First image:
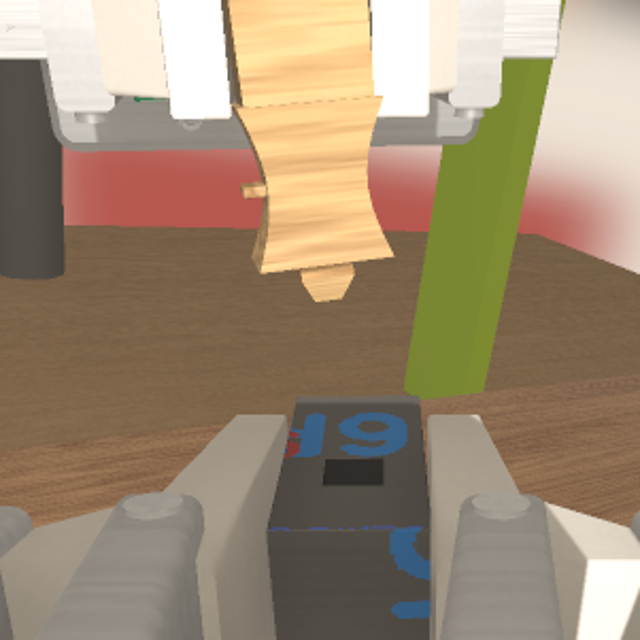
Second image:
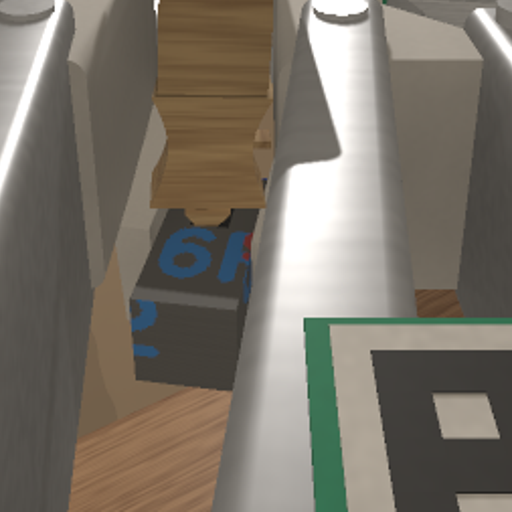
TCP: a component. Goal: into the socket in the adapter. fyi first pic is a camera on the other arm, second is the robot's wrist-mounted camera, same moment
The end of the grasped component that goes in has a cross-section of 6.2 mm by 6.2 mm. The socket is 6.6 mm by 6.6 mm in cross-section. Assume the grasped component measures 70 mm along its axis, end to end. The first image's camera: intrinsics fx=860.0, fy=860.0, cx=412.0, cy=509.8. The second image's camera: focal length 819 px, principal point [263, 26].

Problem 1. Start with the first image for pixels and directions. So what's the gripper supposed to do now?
Swing the component's rear end 4° to the right, pivoting on its tip. Turn it 14° clockwise, as seen from its rear end. Shift the component 2.4 mm to the right and 20.1 mm toward the viewer. Then slide it straight in.

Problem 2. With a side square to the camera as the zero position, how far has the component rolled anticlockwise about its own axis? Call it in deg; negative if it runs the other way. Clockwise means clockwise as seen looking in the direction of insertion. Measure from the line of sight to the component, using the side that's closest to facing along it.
9

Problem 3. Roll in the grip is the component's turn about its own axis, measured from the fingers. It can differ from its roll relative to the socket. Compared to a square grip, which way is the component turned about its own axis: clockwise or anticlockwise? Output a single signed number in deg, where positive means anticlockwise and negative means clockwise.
5
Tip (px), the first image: [326, 296]
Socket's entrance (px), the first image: [353, 472]
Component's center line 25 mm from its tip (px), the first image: [301, 69]
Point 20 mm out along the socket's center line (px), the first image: [347, 292]
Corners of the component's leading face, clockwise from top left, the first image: [310, 295], [336, 291], [341, 298], [315, 302]
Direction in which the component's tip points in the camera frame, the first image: [0.06, 0.87, 0.50]
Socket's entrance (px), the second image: [213, 214]
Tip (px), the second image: [206, 218]
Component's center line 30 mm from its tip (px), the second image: [214, 26]
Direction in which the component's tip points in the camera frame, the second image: [-0.06, 0.92, 0.39]
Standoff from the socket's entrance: 14.0 mm
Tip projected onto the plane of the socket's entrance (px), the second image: [209, 296]
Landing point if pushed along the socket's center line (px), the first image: [331, 403]

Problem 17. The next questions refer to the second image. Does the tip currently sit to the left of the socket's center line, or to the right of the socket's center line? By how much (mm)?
Left, 1.1 mm

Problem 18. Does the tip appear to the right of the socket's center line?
No

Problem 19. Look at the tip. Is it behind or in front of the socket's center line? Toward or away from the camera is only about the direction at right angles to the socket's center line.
In front
